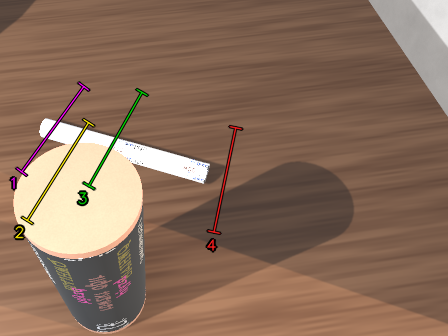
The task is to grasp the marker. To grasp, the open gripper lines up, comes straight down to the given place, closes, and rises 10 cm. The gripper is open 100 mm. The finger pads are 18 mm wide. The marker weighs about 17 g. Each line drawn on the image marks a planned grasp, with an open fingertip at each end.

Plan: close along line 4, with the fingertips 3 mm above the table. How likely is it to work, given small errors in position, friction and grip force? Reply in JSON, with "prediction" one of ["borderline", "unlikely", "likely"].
{"prediction": "unlikely"}
